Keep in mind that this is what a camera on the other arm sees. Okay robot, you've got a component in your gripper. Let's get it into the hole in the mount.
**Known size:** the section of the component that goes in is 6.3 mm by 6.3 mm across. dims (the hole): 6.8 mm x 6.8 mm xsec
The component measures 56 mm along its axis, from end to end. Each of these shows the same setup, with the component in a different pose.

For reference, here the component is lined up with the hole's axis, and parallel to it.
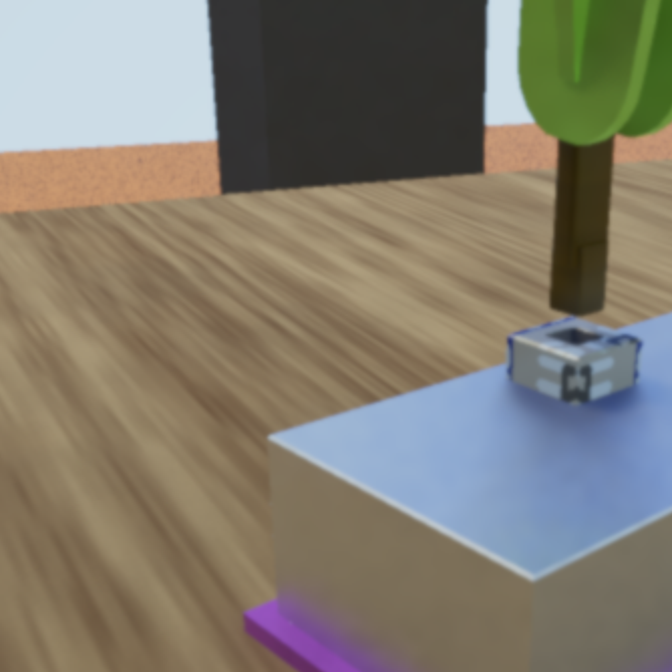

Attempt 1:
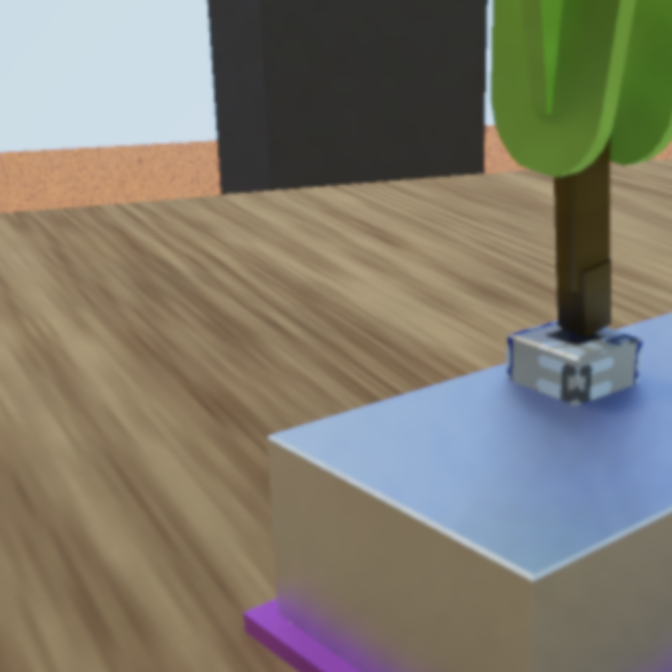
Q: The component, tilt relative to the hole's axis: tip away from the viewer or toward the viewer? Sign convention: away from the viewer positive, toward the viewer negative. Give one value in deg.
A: +8
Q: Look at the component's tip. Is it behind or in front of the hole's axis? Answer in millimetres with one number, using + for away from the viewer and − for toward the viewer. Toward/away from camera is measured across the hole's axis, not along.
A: +3.1
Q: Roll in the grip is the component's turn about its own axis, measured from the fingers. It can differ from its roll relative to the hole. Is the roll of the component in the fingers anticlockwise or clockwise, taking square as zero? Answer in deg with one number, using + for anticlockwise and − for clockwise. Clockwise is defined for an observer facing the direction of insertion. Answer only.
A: 0
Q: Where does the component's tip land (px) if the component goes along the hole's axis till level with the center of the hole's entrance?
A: (584, 330)
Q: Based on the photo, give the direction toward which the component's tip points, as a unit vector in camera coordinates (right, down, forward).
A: [0.05, 0.85, 0.52]

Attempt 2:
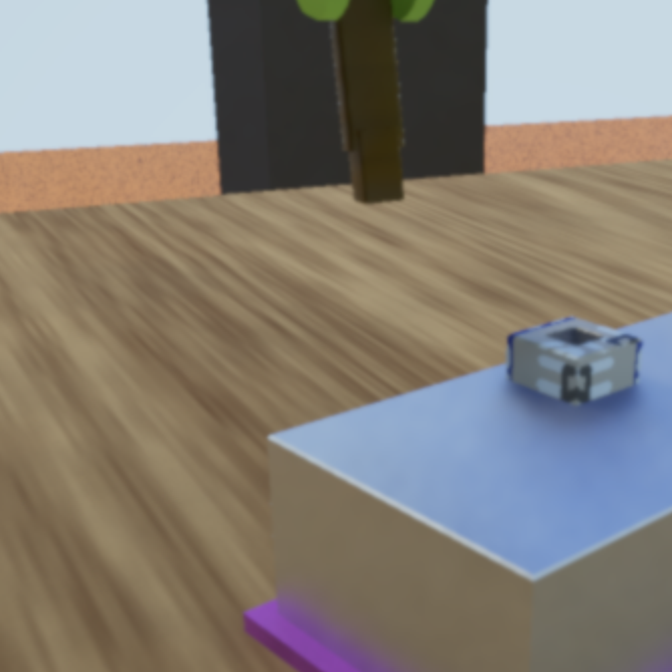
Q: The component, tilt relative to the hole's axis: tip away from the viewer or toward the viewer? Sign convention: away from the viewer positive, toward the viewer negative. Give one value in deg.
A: -5
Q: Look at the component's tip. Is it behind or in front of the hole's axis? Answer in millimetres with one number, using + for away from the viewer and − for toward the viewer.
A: +6.3
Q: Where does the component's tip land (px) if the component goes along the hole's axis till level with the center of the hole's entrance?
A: (380, 318)
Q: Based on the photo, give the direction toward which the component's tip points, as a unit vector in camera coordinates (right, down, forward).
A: [0.06, 0.94, 0.33]

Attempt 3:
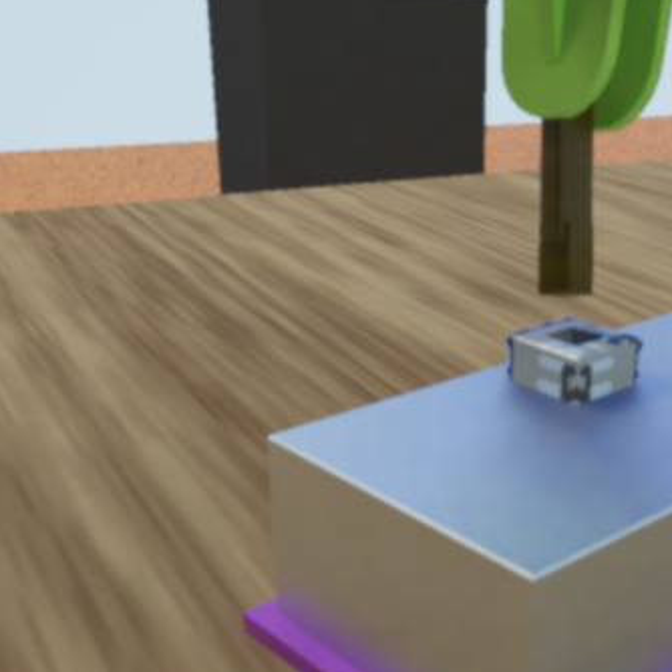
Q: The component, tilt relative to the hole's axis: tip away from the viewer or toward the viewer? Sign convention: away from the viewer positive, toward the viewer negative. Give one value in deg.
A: -21
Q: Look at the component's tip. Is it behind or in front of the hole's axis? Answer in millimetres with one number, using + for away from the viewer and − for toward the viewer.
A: +3.1
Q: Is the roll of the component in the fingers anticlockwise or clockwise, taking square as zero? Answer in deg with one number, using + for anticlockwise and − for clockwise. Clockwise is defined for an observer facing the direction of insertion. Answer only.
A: 0
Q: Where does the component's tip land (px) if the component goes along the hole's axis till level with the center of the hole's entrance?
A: (563, 329)
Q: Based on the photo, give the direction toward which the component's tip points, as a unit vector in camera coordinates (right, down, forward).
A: [-0.01, 1.00, 0.04]

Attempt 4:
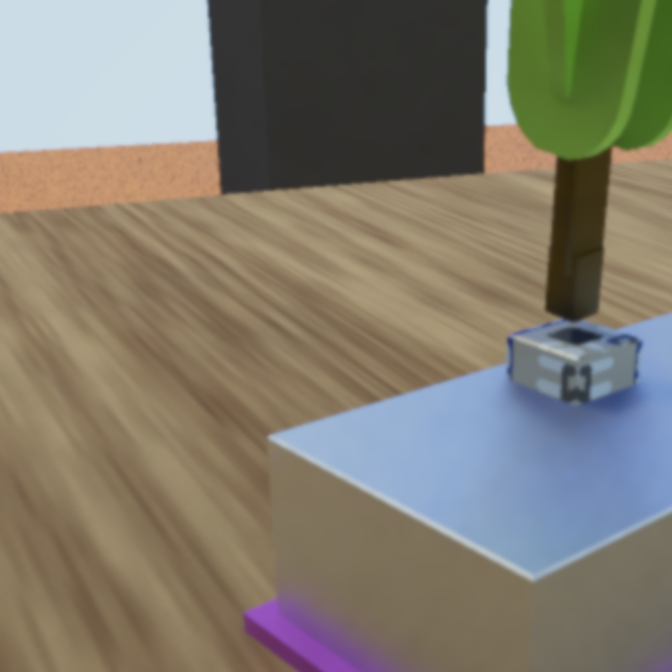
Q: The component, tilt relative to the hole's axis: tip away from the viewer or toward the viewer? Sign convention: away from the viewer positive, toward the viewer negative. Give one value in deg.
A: +7
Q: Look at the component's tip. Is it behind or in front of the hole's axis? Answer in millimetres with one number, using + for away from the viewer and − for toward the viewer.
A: +3.4
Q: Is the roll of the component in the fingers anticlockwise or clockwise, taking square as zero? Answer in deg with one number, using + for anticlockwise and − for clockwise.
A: 0
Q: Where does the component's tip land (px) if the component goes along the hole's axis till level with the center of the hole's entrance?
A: (570, 328)
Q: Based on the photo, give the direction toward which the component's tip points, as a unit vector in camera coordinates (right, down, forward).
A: [-0.05, 0.86, 0.50]
